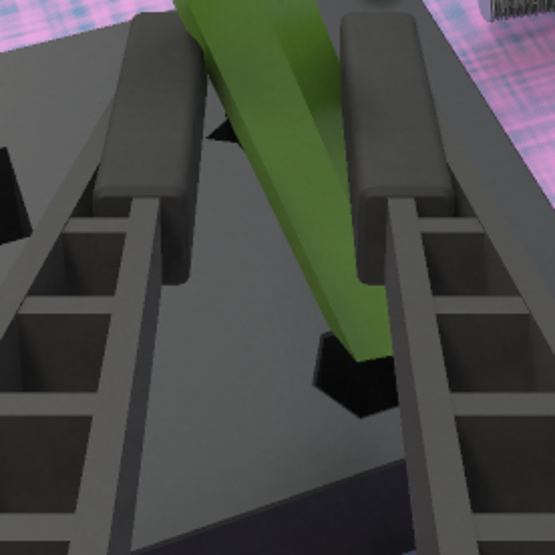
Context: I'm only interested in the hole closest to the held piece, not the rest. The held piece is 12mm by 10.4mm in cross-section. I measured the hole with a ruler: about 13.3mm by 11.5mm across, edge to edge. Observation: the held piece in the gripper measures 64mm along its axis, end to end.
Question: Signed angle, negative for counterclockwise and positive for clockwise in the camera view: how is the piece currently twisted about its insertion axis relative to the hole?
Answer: 20°
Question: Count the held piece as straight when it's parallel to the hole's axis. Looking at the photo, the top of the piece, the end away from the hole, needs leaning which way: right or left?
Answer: right
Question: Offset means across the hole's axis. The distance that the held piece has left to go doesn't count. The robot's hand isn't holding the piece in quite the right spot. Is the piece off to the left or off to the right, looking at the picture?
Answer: It's off to the right.
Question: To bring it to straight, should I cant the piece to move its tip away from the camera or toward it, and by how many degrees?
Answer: Tip away from the camera, 2°
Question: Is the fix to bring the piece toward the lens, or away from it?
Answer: Away from the lens, 6.1 mm.
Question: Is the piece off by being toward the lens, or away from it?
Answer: Toward the lens, 6.1 mm.
